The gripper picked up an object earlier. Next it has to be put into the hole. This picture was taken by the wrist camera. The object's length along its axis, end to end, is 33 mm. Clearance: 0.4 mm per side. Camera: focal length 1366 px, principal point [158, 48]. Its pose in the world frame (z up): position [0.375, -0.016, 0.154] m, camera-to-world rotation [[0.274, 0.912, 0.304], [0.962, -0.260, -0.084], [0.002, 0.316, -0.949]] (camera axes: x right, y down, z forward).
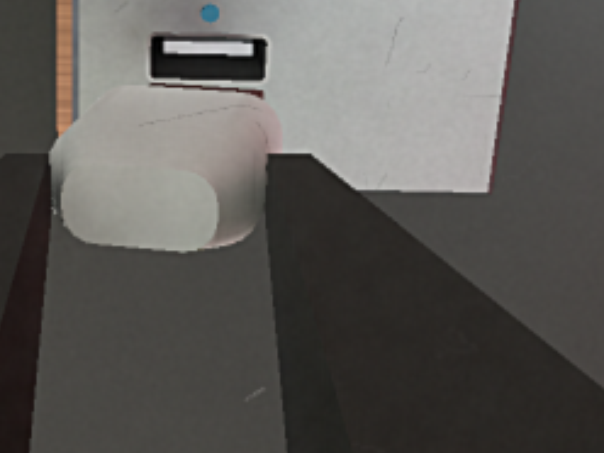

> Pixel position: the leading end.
[206, 106]

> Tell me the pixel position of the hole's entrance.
[208, 58]

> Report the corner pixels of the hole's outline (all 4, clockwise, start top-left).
[150, 35], [267, 37], [264, 81], [149, 78]

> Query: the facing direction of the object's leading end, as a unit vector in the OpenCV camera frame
[0.20, -0.20, 0.96]

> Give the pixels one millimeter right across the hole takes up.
9.1

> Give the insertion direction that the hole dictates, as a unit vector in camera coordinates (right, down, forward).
[0.00, -0.40, 0.92]

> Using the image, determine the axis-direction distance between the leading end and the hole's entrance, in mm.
8.8

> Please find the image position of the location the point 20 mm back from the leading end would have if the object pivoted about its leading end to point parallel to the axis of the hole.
[213, 203]

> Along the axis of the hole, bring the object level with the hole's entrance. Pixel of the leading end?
[203, 71]

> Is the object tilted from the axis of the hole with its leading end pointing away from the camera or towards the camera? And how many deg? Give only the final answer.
12 degrees away

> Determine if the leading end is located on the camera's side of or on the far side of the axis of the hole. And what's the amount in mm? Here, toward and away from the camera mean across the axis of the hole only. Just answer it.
1.5 mm to the far side

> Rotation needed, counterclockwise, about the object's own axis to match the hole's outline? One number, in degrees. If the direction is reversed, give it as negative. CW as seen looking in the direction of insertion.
-2

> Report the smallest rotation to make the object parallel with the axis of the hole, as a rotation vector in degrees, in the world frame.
[-8, 14, 1]

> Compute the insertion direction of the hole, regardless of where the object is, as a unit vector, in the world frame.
[-0.09, 0.03, -1.00]

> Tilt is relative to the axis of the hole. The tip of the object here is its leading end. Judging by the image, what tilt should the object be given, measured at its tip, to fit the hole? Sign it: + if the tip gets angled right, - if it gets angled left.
-10°

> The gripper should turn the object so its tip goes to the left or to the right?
So the tip goes to the left.

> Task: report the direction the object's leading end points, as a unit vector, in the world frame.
[0.16, 0.16, -0.97]

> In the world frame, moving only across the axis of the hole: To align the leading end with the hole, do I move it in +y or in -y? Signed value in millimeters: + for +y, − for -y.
+0.9

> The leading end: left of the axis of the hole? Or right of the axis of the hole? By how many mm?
0.6 mm left

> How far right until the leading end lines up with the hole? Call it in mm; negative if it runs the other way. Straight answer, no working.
+0.6
